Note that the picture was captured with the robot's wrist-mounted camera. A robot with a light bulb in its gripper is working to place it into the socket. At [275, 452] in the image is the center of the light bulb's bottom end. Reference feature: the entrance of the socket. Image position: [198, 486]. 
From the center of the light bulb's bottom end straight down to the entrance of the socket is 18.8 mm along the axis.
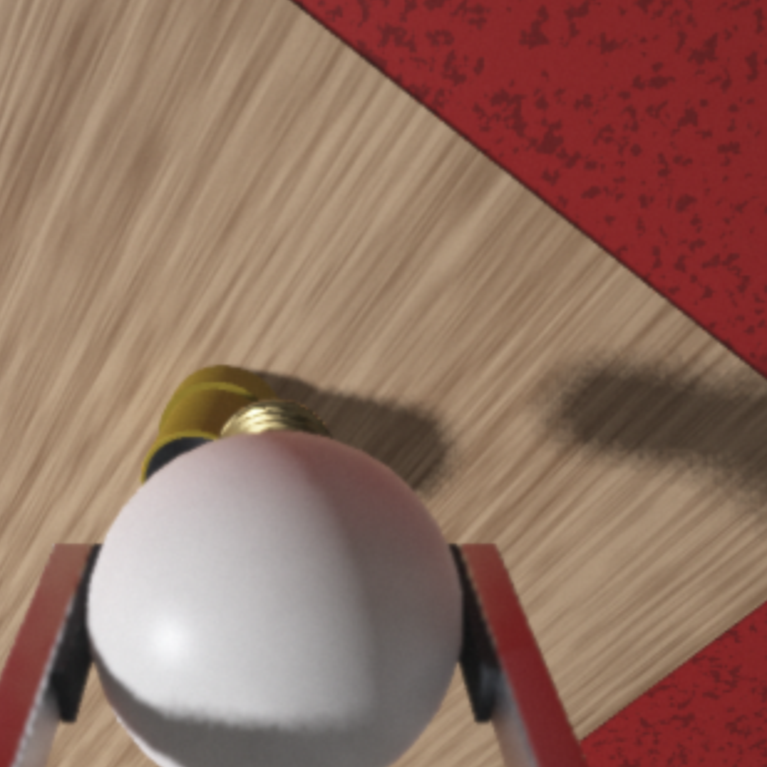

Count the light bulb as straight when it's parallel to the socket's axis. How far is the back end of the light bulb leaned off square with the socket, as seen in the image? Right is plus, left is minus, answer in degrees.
7°
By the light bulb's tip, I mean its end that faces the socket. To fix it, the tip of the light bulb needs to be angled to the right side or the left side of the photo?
It needs to be angled to the right side.
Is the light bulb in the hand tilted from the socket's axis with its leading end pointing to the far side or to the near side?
far side
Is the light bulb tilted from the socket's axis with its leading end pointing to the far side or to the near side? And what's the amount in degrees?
far side, 3°
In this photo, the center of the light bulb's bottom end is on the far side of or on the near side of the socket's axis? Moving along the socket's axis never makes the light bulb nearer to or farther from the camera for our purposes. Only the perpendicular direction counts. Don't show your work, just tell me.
near side
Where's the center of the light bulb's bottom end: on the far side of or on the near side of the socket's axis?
near side
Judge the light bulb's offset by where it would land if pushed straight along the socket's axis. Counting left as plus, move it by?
14 mm
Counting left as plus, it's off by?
-14 mm
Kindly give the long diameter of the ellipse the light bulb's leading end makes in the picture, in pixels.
109 px
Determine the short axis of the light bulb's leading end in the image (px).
99 px
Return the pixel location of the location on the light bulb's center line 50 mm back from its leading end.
[275, 582]
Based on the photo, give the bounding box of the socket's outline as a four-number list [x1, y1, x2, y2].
[145, 436, 253, 533]
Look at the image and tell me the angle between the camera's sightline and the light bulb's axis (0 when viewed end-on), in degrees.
25°
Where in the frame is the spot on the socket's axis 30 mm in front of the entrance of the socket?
[171, 550]
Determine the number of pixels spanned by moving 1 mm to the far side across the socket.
3.4
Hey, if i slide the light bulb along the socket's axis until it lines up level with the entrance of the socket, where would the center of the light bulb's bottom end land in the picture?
[286, 417]
